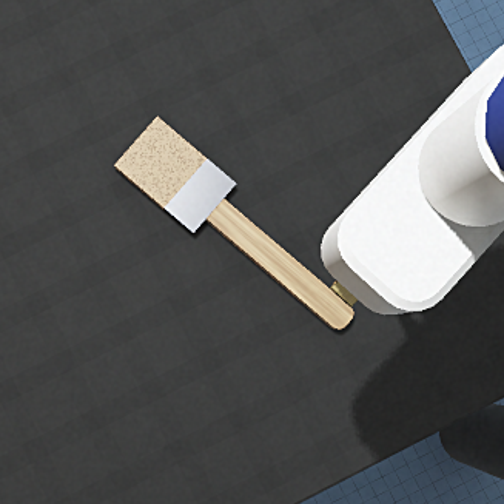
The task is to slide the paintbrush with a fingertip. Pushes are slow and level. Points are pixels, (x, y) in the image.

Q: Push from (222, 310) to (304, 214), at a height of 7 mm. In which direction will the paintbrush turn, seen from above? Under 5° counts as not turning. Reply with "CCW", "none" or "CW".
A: CCW
